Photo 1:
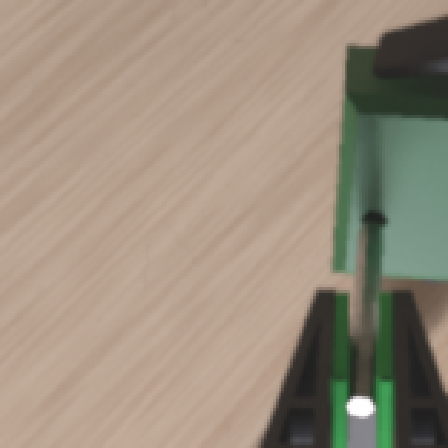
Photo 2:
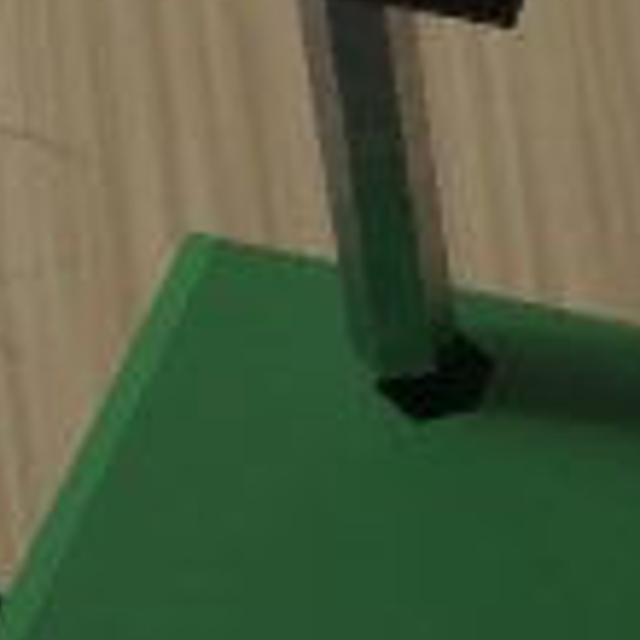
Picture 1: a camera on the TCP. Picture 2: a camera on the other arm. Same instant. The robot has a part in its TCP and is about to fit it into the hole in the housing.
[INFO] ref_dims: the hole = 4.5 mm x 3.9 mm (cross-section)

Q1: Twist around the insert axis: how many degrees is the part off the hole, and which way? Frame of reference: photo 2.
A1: 6°, clockwise

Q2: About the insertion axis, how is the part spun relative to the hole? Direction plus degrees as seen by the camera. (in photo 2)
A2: CW 6°

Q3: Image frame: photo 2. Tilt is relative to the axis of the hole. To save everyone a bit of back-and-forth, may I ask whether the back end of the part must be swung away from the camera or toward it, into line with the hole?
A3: Toward

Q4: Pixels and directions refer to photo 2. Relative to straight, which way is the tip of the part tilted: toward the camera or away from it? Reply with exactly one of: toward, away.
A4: toward

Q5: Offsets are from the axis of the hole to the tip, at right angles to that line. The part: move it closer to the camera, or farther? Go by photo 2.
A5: Closer

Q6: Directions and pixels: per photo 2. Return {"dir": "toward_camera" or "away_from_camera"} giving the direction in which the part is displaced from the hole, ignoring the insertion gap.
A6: {"dir": "away_from_camera"}

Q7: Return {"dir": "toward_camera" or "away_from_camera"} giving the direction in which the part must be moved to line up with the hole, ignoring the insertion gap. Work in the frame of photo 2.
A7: {"dir": "toward_camera"}

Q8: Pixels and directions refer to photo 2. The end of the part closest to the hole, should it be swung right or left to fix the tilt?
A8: It should be swung left.

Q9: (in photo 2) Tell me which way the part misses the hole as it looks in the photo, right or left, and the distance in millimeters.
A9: Left, 1.0 millimeters

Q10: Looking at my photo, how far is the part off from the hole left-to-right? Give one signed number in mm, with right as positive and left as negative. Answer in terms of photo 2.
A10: -1.0 mm

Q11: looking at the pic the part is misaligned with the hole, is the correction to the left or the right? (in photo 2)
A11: to the right
